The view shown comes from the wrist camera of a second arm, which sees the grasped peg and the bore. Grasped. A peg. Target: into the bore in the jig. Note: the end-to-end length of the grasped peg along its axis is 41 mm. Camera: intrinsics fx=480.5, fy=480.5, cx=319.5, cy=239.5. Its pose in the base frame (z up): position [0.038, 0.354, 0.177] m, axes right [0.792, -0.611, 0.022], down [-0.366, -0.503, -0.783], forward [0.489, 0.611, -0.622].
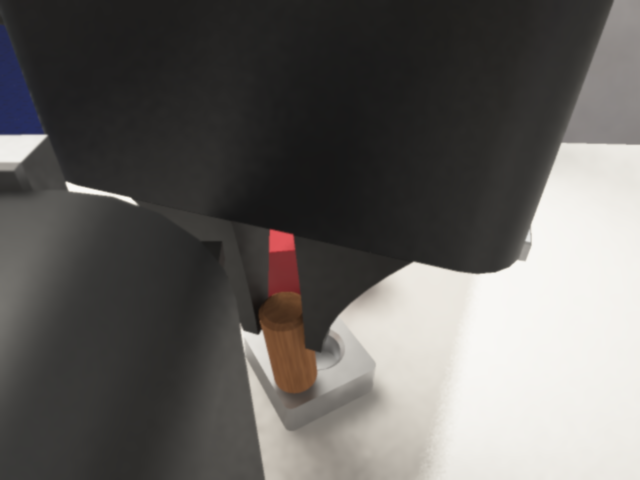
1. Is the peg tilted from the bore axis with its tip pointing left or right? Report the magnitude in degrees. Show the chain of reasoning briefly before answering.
Tip at (296, 375)
30 mm back along its center line: (287, 328)
If it were straight, that would be at (295, 324)
The difference has a component of 7.7 px left
At about 2.85 px/mm, that's 7.7 / 2.85 = 2.7 mm
Its tail end leans asin(2.7 / 30) = 5° that way, so its tip points right
Answer: Right, 5°

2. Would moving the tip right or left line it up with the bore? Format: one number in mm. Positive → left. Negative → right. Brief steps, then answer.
Tip at (296, 375), bore at (317, 347)
Gap along the axis ≈ 2.4 mm
Pushed straight in, it lands at (296, 379)
Its miss has a component of 21.5 px left
Scale that way ≈ 2.45 px/mm
Offset = 21.5 / 2.45 = 8.8 mm
Answer: -8.8

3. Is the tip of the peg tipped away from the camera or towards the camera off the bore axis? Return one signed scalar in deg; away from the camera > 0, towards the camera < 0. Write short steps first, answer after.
If it were straight, the peg would be seen about 36° from end-on
It's seen about 33° from end-on
Its tail end leans 36 - 33 = 3° towards the camera, so its tip points away from the camera
Answer: 3

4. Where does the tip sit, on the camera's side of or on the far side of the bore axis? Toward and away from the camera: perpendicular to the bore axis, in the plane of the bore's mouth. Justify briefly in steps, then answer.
Tip at (296, 375), bore at (317, 347)
Gap along the axis ≈ 2.4 mm
Pushed straight in, it lands at (296, 379)
Its miss has a component of 31.9 px towards the camera
Scale that way ≈ 2.02 px/mm
Offset = 31.9 / 2.02 = 15.8 mm
Answer: Camera's side

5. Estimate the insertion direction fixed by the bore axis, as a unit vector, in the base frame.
[0.00, 0.00, -1.00]

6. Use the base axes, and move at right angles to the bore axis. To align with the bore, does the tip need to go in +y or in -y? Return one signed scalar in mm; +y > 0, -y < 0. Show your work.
Move right ≈ 8.7 mm, along [0.80, -0.60, 0.00]
Move away from the camera ≈ 15.8 mm, along [0.60, 0.80, 0.00]
y: 8.7 × -0.6 + 15.8 × 0.8 = 7.4 mm
Answer: 7.4

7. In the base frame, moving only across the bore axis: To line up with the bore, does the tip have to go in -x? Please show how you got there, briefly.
Move right ≈ 8.7 mm, along [0.80, -0.60, 0.00]
Move away from the camera ≈ 15.8 mm, along [0.60, 0.80, 0.00]
x: 8.7 × 0.8 + 15.8 × 0.6 = 16.4 mm
Answer: No

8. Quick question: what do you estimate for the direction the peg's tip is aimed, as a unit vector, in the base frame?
[0.11, 0.00, -0.99]
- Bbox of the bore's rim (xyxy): [294, 329, 340, 366]
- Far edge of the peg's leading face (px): (296, 360)
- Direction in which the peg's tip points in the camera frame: [0.07, 0.74, 0.67]
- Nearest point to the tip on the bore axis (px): (317, 343)
